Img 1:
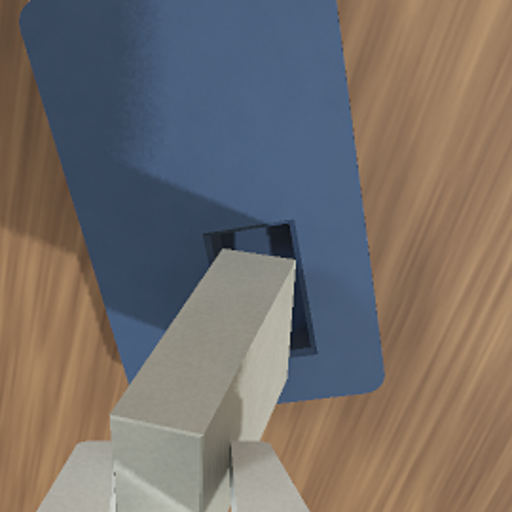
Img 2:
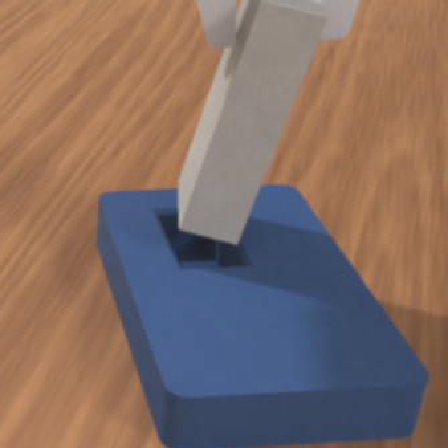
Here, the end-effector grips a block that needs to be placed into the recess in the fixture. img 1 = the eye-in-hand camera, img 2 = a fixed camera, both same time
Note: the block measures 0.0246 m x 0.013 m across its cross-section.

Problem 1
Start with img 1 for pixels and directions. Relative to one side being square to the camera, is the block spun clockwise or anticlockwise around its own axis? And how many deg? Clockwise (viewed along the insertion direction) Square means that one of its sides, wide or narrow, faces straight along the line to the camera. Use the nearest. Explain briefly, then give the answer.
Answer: Across its tip, its midline runs from (221, 308) to (291, 320)
Square to the camera, that would run from (224, 297) to (288, 332)
So it's rolled about 22° anticlockwise
Final answer: Anticlockwise, 22°

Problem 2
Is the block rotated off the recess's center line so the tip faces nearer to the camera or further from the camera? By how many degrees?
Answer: Nearer, 2°

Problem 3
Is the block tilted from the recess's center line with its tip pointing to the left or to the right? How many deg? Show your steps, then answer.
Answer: Tip at (256, 314)
50 mm back along its center line: (158, 493)
If it were straight, that would be at (237, 498)
The difference has a component of 79.4 px to the left
At about 7.37 px/mm, that's 79.4 / 7.37 = 10.8 mm
Its tail end leans asin(10.8 / 50) = 12° that way, so its tip points to the right
Final answer: Right, 12°

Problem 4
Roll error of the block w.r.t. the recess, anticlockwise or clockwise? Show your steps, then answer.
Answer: Across its tip, its midline runs from (221, 308) to (291, 320)
Matched to the recess, that would run from (222, 315) to (291, 313)
So it's rolled about 13° clockwise
Final answer: Clockwise
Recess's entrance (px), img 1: (261, 296)
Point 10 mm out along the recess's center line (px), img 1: (259, 323)
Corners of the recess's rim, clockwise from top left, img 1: (209, 238), (289, 225), (311, 350), (237, 360)
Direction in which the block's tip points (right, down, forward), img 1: [0.33, -0.54, 0.77]
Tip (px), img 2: (205, 212)
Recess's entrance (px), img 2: (200, 236)
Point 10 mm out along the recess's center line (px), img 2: (205, 196)
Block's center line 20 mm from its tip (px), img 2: (236, 132)
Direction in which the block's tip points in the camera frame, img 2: [-0.22, 0.81, 0.55]
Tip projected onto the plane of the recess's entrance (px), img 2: (203, 234)
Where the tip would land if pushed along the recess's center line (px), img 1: (258, 299)

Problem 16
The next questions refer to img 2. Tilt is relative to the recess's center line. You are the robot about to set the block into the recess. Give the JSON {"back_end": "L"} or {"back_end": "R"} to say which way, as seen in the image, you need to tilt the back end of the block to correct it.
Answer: {"back_end": "L"}
